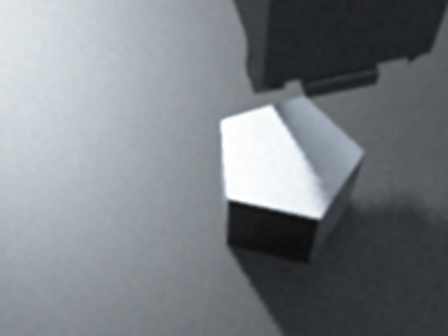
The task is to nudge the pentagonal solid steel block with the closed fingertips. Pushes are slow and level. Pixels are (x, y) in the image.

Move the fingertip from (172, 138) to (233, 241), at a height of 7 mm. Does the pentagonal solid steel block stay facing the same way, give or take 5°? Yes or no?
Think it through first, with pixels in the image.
In the image, it goes mostly down.
The center of mass is at (283, 182). Projected to the push's height, it's at (281, 197).
The push's line passes left of the center of mass.
Pushing down, left of the center of mass, turns it counterclockwise.
Answer: No
